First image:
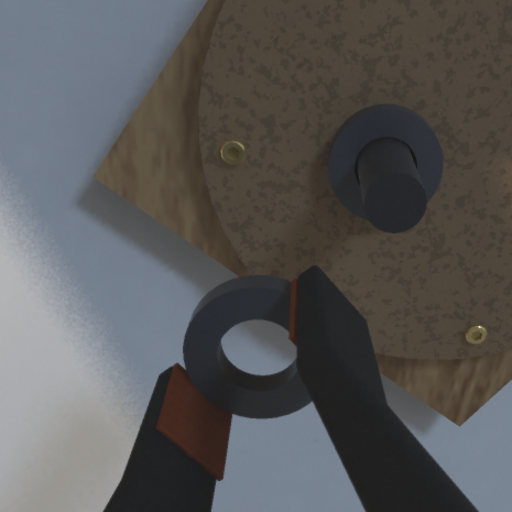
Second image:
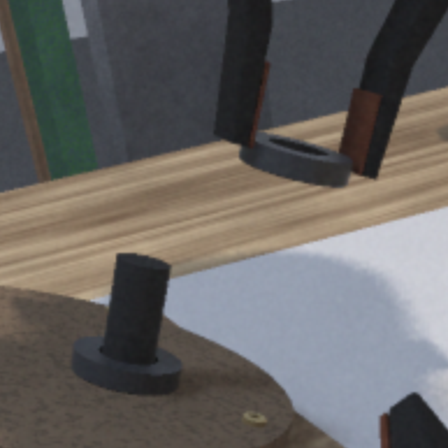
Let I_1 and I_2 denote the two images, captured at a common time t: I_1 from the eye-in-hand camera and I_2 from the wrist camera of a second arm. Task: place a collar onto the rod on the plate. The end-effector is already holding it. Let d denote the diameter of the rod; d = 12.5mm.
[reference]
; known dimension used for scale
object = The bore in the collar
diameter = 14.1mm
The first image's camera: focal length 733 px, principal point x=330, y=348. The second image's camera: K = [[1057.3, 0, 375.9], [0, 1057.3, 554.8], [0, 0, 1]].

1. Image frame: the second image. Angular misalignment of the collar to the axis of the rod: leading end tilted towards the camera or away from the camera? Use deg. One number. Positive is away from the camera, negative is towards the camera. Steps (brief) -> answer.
If it were straight, the collar would be seen about 84° from end-on
It's seen about 82° from end-on
Its back end leans 84 - 82 = 2° towards the camera, so its leading end points away from the camera
Final answer: 2
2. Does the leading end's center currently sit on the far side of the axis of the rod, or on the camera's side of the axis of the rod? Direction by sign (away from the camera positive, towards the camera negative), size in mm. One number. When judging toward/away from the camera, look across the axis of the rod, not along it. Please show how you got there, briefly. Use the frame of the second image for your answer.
The second image: leading end at x=293, y=171, rod at x=144, y=260
The first image: leading end at x=261, y=341, rod at x=395, y=203
Let g be the gap along the axis, d the offset away from the second image's camera, and s the offset to the right in the second image
s ≈ 29.4 mm
In the second image it looks 27.0 mm out along the axis: 0.98 g + 0.21 d - 0.01 s = 27.0
In the first image it looks 16.4 mm out along the axis: 0.36 g + 0.93 d + 0.05 s = 16.4
Solving: g = 26.6 mm, d = 5.7 mm
Final answer: 5.7
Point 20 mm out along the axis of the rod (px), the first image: x=406, y=244
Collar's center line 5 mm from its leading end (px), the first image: x=259, y=355
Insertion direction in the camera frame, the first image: [-0.02, -0.52, 0.85]
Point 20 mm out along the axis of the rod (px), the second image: x=158, y=172
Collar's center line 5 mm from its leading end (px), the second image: x=298, y=149
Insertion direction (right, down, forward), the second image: [-0.25, 0.87, 0.41]
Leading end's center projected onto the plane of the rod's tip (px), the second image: x=269, y=285
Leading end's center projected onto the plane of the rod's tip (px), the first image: x=268, y=275
